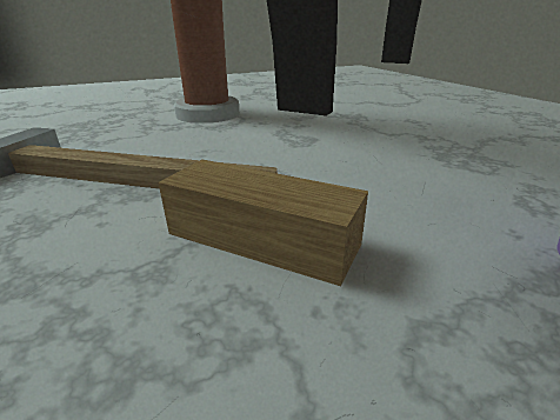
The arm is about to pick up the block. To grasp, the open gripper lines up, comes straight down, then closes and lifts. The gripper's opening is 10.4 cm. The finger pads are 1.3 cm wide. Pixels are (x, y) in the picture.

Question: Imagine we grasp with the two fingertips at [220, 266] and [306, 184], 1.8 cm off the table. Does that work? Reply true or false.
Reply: true
